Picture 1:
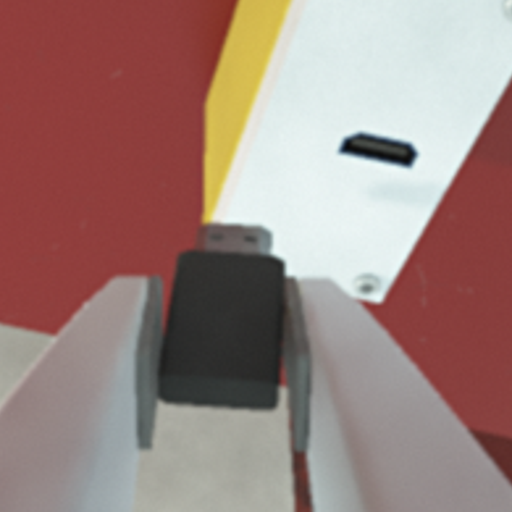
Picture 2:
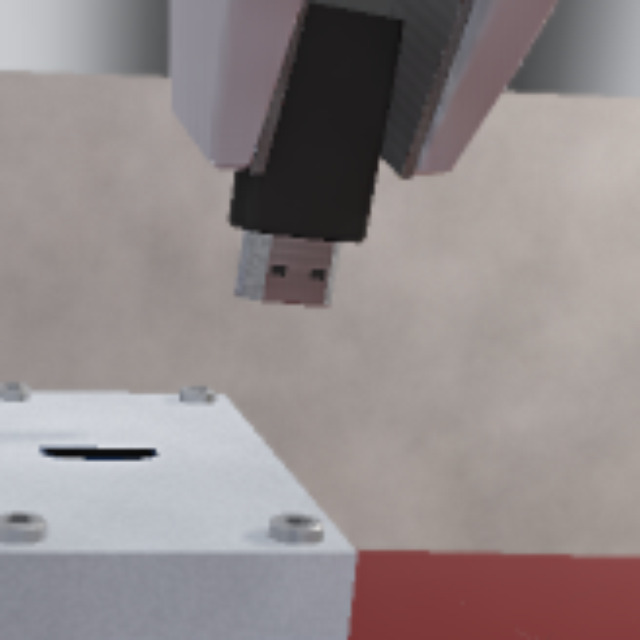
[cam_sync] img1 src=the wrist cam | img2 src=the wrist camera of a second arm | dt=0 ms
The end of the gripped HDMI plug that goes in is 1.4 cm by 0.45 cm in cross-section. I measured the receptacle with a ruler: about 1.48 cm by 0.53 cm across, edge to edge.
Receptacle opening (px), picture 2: (99, 453)
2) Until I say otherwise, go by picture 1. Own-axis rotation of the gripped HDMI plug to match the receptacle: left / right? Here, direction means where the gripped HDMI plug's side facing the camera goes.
Right
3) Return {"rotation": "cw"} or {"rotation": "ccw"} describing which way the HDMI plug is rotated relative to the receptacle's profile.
{"rotation": "ccw"}
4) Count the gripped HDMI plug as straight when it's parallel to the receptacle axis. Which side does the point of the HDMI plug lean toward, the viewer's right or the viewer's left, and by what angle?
The viewer's right, 4.6°
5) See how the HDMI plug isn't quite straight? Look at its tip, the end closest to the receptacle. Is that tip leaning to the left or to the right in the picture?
Right
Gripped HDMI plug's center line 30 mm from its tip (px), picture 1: (221, 359)
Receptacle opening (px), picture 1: (380, 149)
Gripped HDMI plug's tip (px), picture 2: (285, 302)
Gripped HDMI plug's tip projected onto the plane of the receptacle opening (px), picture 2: (275, 437)
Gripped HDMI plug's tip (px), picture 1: (235, 231)
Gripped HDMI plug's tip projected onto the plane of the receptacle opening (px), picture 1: (234, 163)
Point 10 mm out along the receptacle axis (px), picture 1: (386, 183)
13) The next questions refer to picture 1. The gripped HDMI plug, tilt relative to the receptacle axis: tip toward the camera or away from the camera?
Away
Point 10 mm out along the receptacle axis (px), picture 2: (100, 379)
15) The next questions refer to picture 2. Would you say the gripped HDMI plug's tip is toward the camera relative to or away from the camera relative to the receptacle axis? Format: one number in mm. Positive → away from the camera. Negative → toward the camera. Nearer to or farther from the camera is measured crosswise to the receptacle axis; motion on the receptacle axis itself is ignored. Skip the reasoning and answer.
+15
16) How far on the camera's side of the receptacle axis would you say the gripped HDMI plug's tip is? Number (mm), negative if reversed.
-15
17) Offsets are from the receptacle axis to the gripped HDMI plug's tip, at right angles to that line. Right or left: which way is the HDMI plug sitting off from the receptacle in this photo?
right
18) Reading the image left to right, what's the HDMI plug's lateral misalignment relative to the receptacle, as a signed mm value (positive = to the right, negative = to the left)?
+25 mm
